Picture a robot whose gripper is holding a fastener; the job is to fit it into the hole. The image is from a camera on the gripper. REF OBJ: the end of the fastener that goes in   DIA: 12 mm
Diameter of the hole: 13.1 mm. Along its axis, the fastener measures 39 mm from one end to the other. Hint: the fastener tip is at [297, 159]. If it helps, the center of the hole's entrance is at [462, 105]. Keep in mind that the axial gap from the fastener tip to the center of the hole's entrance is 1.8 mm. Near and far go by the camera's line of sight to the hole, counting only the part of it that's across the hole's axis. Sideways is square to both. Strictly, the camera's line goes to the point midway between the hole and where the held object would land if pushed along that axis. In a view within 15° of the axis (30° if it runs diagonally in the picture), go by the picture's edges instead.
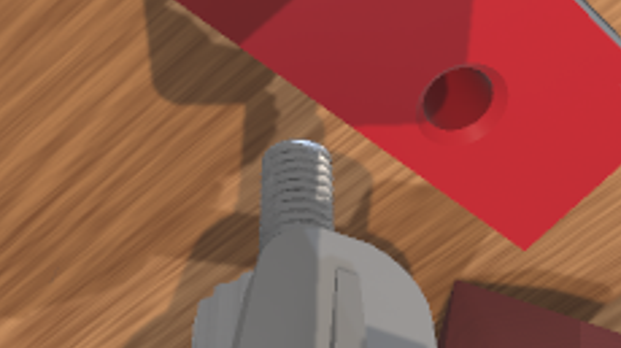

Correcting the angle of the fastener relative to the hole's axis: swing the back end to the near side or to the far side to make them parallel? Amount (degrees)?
10° to the near side

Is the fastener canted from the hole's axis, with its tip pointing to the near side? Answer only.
yes

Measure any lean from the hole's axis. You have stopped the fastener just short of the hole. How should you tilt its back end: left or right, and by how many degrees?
Right, 15°

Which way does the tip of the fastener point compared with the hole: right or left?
Right
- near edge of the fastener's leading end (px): [283, 139]
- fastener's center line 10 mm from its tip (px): [296, 209]
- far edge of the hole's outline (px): [472, 132]
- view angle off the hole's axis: 40°
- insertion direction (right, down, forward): [-0.24, -0.45, 0.86]
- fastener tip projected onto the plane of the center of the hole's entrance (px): [295, 153]
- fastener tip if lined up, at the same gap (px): [466, 111]
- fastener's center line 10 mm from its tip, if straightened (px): [308, 197]
